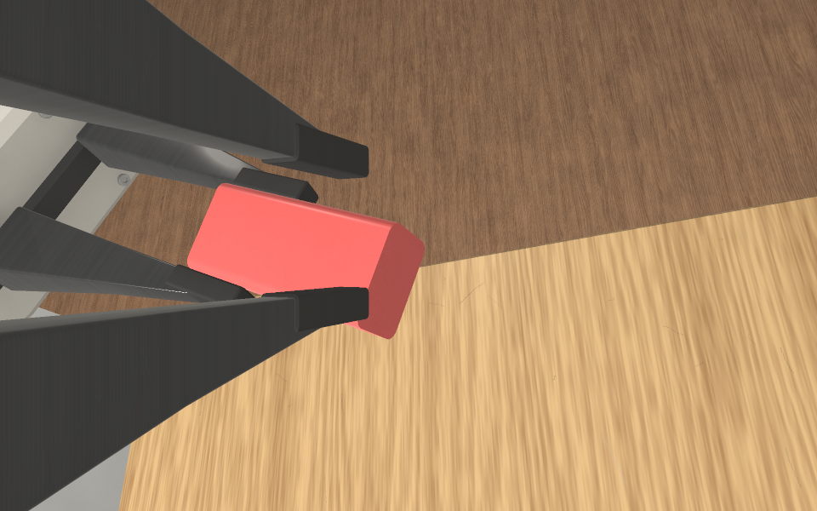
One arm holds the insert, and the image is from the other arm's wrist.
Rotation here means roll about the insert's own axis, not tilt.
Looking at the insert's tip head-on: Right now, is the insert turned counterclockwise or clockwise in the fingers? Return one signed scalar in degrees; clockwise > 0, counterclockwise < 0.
-14
